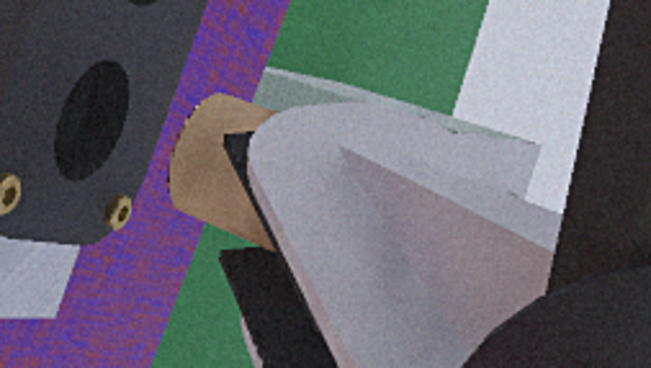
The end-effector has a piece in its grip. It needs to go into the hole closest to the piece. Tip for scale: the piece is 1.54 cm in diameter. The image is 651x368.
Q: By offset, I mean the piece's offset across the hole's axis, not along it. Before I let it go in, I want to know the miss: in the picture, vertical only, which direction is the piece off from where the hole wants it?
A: Up
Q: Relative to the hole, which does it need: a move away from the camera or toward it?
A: toward
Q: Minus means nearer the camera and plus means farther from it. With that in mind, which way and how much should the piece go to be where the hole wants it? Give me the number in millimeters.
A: -6.8 mm
